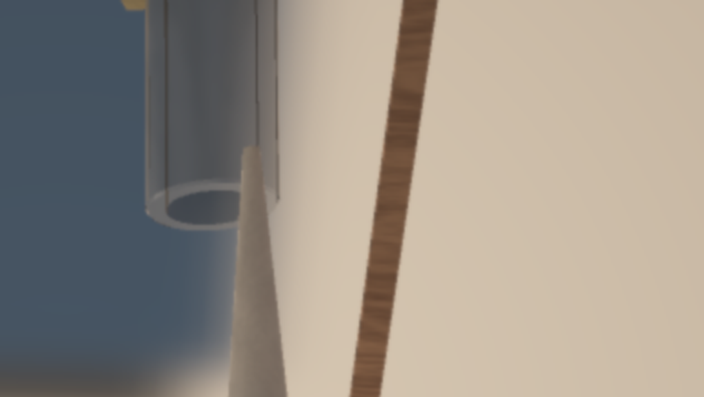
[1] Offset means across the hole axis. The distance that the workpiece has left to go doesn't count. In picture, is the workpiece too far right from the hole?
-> Yes

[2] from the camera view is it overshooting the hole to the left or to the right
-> to the right

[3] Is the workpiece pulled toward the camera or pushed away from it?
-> pulled

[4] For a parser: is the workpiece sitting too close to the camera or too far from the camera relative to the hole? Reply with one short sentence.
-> It is too close to the camera.
